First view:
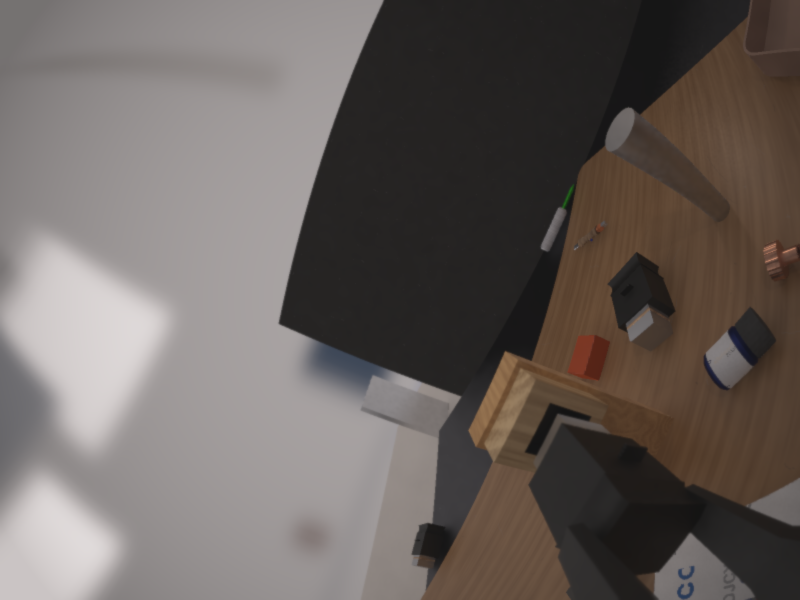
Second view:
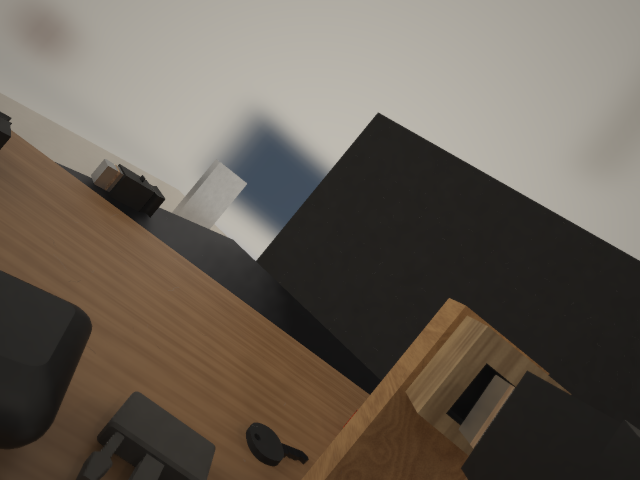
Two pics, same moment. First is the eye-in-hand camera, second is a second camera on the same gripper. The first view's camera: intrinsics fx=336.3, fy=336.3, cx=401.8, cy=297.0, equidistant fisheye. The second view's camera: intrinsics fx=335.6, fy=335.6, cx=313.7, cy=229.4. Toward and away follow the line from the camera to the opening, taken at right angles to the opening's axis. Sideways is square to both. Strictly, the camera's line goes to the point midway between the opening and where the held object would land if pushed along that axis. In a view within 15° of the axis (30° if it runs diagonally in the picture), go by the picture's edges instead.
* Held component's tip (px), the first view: (567, 442)
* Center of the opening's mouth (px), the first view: (559, 434)
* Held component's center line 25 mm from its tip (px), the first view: (594, 476)
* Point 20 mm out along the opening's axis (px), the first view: (581, 456)
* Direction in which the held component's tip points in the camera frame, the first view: [0.04, -0.09, 1.00]
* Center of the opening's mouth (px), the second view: (491, 409)
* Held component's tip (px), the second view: (503, 420)
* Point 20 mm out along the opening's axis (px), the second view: (525, 443)
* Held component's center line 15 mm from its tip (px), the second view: (530, 445)
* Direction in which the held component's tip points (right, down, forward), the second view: [0.03, 0.08, 1.00]
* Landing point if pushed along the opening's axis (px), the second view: (491, 409)
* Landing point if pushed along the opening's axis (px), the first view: (559, 434)
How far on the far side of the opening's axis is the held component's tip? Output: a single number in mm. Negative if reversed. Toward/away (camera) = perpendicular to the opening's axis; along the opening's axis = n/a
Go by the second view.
0
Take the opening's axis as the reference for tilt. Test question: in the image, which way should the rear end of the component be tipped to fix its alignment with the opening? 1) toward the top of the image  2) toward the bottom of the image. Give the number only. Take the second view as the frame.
2
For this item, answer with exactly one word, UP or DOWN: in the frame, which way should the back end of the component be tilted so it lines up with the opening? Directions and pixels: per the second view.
DOWN
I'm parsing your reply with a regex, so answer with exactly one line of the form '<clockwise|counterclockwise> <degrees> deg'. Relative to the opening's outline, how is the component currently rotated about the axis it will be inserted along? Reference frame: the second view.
counterclockwise 3 deg
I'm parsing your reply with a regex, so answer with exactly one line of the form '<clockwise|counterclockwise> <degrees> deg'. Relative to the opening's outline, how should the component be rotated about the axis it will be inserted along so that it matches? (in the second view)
clockwise 3 deg
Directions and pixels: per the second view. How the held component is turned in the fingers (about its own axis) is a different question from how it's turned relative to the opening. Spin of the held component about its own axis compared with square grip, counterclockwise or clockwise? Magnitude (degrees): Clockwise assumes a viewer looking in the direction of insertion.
Clockwise, 18 deg
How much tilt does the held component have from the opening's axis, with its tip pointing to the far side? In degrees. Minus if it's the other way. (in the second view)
3
